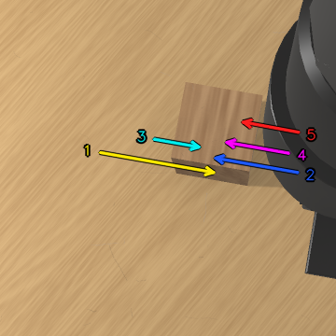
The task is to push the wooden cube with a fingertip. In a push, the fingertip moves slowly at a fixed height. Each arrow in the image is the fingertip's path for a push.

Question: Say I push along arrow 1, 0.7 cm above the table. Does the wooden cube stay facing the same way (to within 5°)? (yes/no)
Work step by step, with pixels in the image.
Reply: The push goes from (100, 152) to (213, 172).
In the image, it goes mostly right.
The center of mass is at (217, 136). Projected to the push's height, it's at (218, 142).
The push's line passes below the center of mass.
Pushing right, below the center of mass, turns it counterclockwise.
Answer: no
